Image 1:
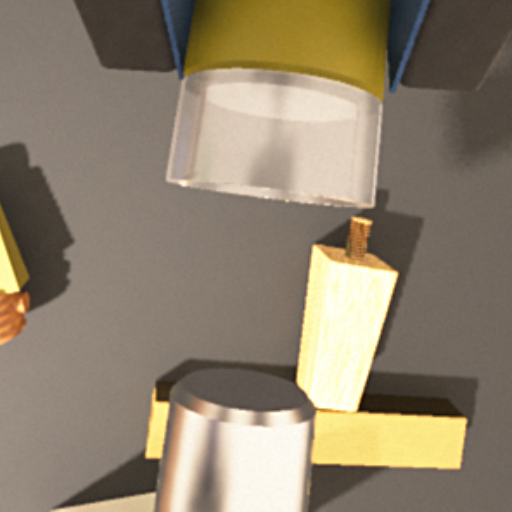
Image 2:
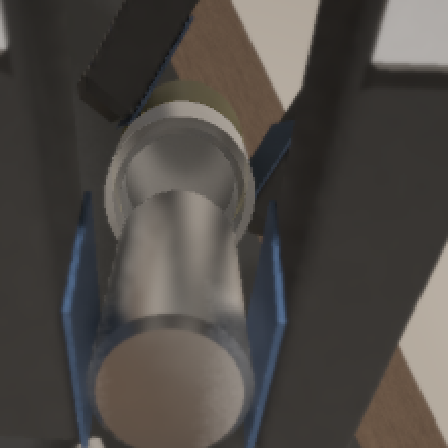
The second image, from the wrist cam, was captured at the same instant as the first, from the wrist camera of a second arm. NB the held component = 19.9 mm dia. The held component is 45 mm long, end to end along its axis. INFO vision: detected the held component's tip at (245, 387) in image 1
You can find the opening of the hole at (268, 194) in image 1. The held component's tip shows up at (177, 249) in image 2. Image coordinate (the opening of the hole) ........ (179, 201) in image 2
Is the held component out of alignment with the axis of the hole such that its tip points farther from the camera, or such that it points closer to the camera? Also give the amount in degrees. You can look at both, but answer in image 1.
0°
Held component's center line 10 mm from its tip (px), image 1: (235, 468)
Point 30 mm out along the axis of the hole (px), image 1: (241, 416)
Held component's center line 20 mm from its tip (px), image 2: (174, 302)
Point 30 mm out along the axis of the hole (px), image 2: (175, 258)
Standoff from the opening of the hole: 26 mm
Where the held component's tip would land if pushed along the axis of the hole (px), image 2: (179, 200)
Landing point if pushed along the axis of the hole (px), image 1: (269, 194)
